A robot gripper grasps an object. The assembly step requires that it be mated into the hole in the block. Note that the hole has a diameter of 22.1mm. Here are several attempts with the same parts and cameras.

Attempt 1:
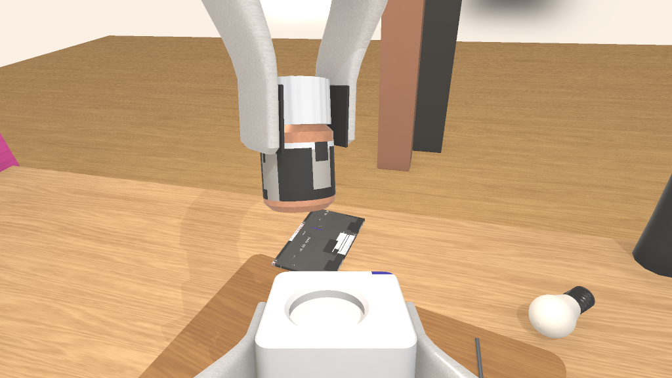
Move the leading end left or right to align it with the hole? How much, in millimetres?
Right, 7.3 mm
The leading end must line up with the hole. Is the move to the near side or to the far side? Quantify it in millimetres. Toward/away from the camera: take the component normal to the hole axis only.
Near side, 7.3 mm
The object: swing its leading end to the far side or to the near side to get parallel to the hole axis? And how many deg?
Far side, 6.1 deg

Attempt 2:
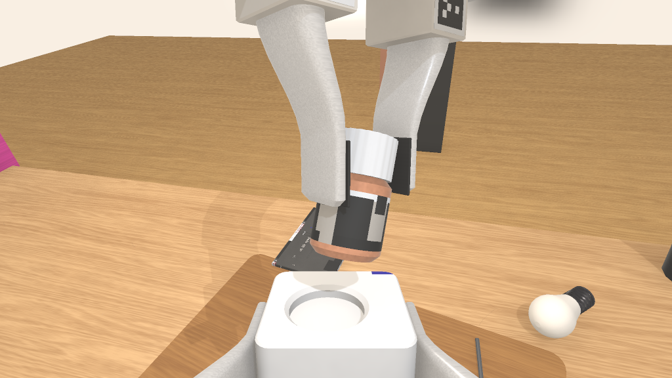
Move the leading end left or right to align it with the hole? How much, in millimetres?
Left, 4.9 mm
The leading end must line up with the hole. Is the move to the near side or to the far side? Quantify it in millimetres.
Near side, 2.9 mm
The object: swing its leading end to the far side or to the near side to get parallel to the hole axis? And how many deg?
Far side, 16.7 deg

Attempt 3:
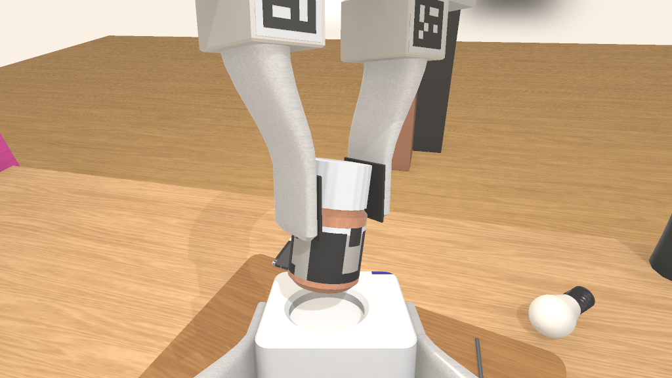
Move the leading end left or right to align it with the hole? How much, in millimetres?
Right, 1.2 mm
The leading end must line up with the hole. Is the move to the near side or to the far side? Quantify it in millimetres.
Near side, 1.8 mm
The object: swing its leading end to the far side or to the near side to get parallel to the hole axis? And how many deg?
Far side, 7.2 deg

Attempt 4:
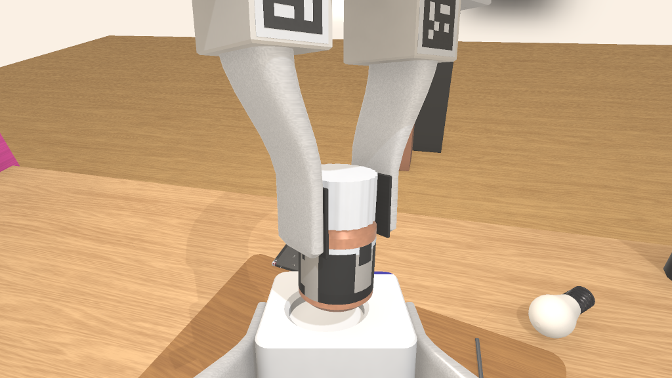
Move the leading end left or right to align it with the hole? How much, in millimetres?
Left, 2.5 mm
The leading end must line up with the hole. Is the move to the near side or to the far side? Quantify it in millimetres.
Far side, 2.8 mm
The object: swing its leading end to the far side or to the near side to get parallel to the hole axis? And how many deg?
Near side, 1.8 deg

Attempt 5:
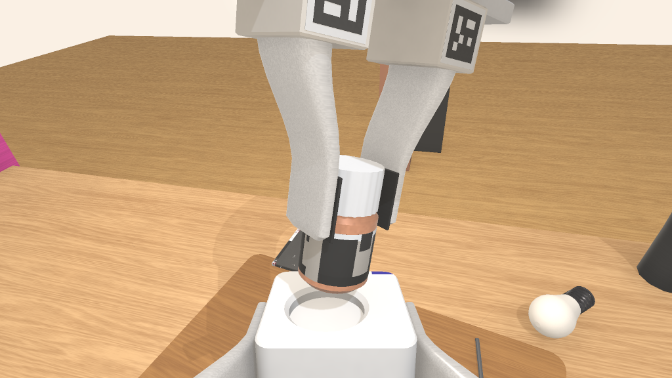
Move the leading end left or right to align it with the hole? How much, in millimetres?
Left, 1.6 mm
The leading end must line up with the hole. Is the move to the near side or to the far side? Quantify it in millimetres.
Near side, 3.8 mm
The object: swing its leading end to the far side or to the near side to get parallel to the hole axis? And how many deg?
Near side, 2.0 deg

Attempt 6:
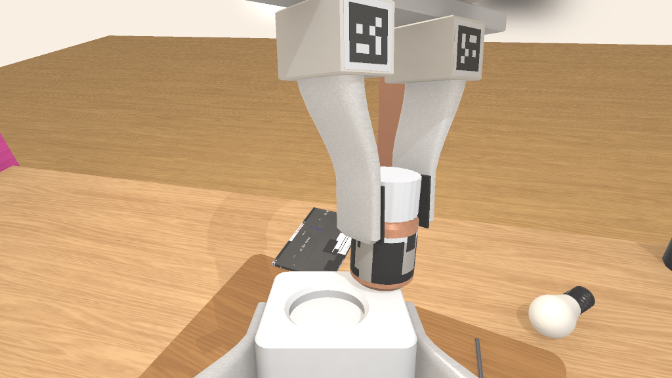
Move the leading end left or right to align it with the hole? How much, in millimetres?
Left, 16.7 mm
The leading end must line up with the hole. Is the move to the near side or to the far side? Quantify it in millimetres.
Near side, 16.2 mm
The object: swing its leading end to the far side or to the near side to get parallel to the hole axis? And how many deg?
Near side, 2.2 deg

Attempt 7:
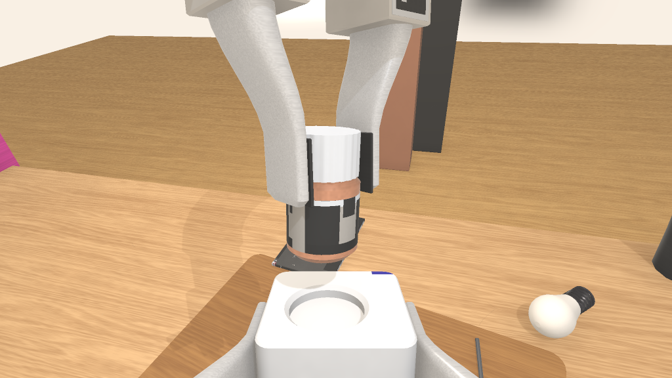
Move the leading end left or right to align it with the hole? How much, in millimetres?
Right, 1.3 mm
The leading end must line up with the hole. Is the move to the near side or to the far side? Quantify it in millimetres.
Near side, 5.6 mm
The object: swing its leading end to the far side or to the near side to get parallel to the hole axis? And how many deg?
Near side, 1.9 deg

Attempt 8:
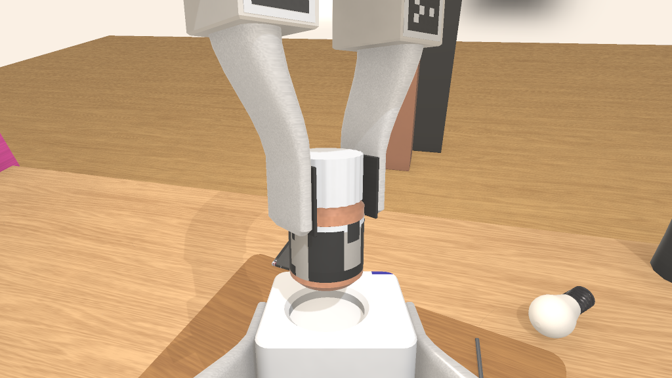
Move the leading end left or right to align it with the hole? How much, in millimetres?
0.0 mm
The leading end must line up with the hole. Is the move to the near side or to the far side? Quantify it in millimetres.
0.0 mm
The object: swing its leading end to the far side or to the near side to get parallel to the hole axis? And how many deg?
0.0 deg
